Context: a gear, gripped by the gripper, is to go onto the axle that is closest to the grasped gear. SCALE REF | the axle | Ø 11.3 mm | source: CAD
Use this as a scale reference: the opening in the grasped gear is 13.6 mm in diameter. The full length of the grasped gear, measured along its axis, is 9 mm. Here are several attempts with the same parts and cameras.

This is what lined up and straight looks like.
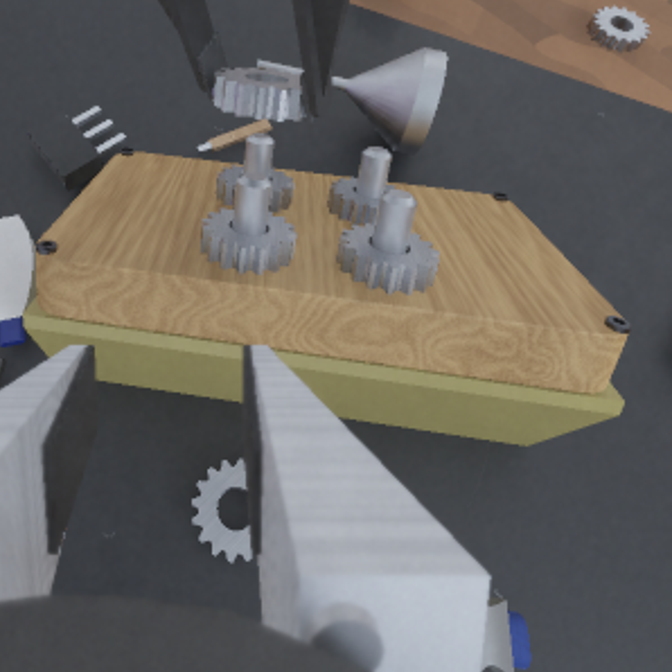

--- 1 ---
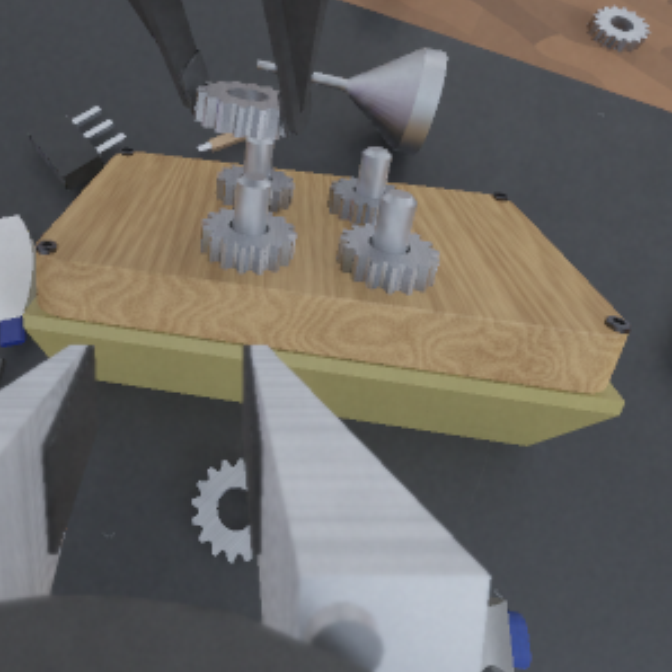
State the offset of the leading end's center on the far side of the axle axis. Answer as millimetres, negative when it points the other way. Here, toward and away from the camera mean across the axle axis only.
1.6
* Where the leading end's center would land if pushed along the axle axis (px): [238, 172]
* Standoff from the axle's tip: 17.1 mm

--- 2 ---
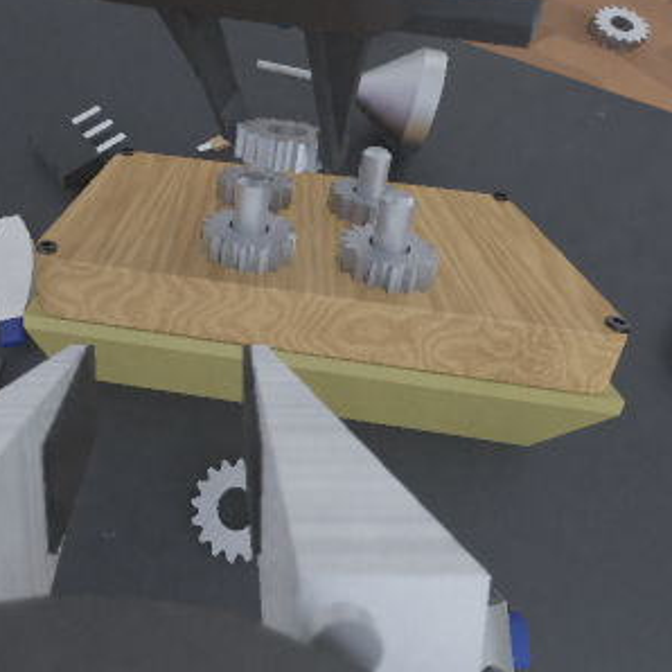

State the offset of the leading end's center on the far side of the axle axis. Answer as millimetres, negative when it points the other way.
3.8
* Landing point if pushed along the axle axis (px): [279, 175]
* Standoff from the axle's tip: 6.2 mm

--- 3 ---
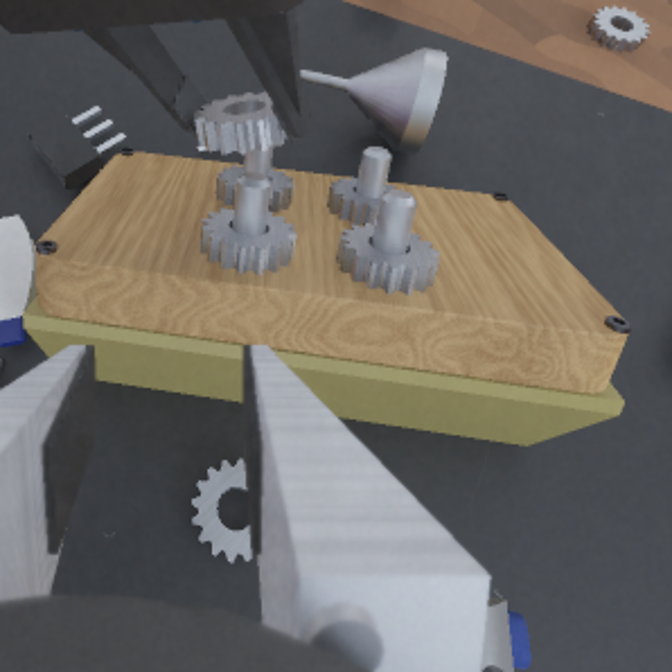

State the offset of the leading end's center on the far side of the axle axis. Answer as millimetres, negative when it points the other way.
-0.5
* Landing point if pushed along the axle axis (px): [243, 175]
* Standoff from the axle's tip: 13.7 mm

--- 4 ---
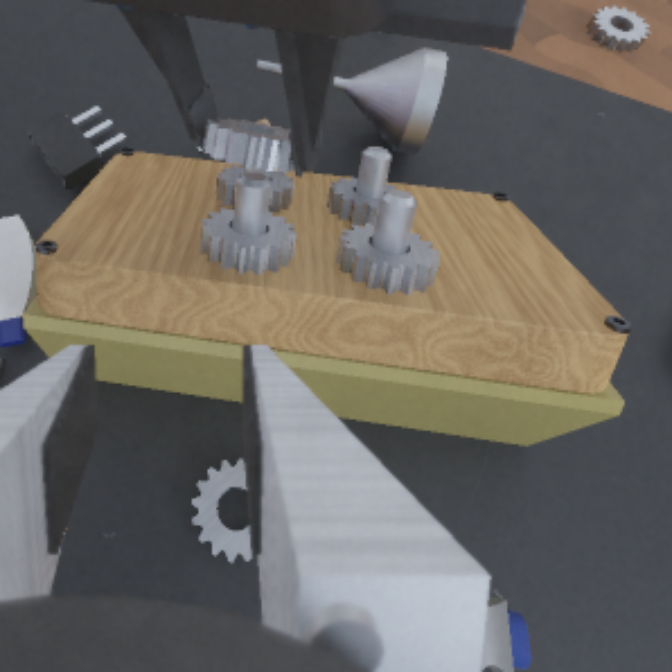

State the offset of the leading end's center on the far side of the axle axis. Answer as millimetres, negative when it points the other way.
-5.2
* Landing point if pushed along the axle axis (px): [250, 181]
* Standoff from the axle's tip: 7.9 mm

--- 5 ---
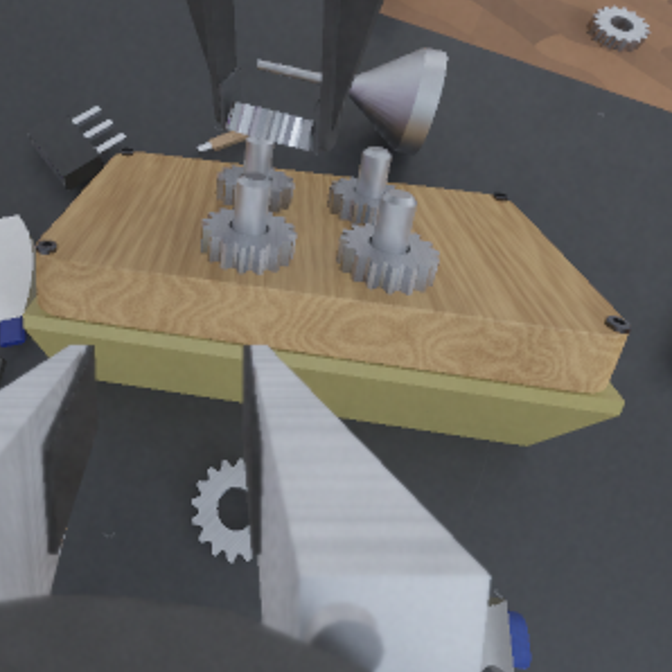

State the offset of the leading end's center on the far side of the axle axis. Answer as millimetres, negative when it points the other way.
8.4
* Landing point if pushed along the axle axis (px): [268, 168]
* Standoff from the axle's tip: 10.1 mm
